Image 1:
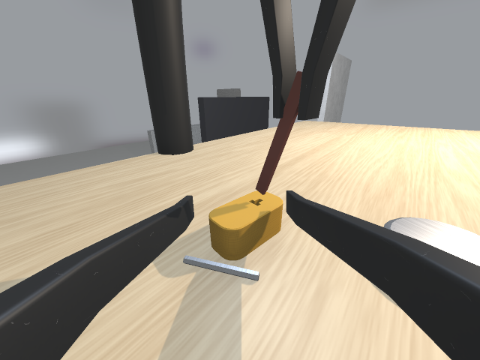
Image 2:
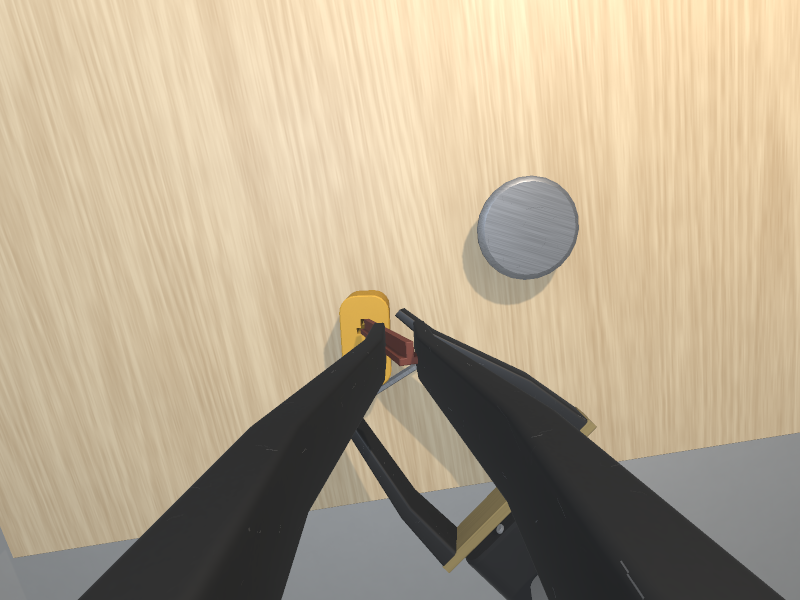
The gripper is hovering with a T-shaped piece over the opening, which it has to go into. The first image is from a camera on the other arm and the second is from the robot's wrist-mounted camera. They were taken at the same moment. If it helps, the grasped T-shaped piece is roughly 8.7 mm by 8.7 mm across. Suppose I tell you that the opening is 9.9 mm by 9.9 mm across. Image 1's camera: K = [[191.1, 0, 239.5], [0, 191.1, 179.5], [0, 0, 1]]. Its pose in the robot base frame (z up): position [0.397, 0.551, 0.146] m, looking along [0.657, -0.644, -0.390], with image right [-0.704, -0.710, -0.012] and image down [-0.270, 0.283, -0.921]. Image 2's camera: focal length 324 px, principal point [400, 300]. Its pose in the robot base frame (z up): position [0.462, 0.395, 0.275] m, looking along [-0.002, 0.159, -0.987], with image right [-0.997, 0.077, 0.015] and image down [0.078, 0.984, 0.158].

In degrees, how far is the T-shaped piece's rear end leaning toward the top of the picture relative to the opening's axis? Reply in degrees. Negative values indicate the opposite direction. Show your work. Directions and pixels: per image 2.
Tip at [366, 325]
50 mm back along its center line: [386, 338]
If it were straight, that would be at [357, 350]
The difference has a component of 10.8 px toward the top of the picture
At about 2.03 px/mm, that's 10.8 / 2.03 = 5.3 mm
Its rear end leans asin(5.3 / 50) = 6° that way, so its tip points toward the bottom of the picture
So: 6
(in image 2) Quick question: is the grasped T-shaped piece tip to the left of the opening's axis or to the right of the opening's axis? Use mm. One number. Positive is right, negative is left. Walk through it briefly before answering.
Tip at [366, 325], opening at [364, 326]
Gap along the axis ≈ 9.8 mm
Pushed straight in, it lands at [368, 322]
Its miss has a component of 4.1 px right
Scale that way ≈ 1.53 px/mm
Offset = 4.1 / 1.53 = 2.7 mm
So: 2.7
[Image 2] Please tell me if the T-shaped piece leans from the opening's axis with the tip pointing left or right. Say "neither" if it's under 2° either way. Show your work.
Tip at [366, 325]
50 mm back along its center line: [386, 338]
If it were straight, that would be at [357, 350]
The difference has a component of 28.9 px right
At about 2.11 px/mm, that's 28.9 / 2.11 = 13.7 mm
Its rear end leans asin(13.7 / 50) = 16° that way, so its tip points left
So: Left
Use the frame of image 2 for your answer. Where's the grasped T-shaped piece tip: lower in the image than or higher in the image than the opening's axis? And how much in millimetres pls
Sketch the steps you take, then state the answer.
Tip at [366, 325], opening at [364, 326]
Gap along the axis ≈ 9.8 mm
Pushed straight in, it lands at [368, 322]
Its miss has a component of 4.1 px toward the top of the picture
Scale that way ≈ 1.49 px/mm
Offset = 4.1 / 1.49 = 2.8 mm
So: 2.8 mm higher
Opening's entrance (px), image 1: [257, 201]
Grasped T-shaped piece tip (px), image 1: [262, 190]
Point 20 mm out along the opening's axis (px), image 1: [257, 179]
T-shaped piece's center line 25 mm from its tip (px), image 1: [272, 163]
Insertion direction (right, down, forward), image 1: [0.01, 0.92, 0.39]
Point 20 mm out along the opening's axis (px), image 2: [360, 334]
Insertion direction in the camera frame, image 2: [-0.01, -0.16, 0.99]
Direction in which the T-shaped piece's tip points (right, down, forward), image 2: [-0.29, -0.05, 0.96]
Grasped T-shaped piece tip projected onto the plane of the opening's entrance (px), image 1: [262, 201]
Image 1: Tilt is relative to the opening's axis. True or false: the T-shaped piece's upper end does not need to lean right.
true
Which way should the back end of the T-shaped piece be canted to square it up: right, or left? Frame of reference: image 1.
It should be canted left.
